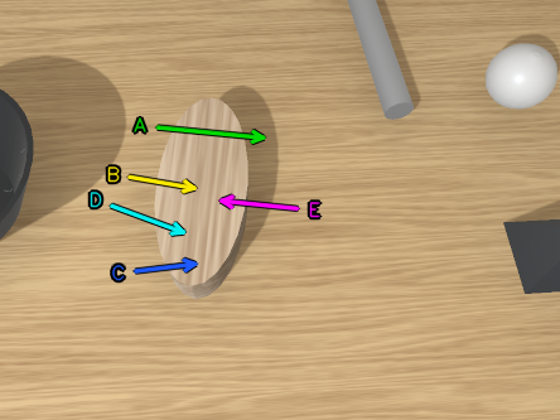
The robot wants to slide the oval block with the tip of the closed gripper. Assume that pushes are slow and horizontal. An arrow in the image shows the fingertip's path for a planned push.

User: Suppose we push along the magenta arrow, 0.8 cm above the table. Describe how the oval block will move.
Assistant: It slides along with almost no turn.
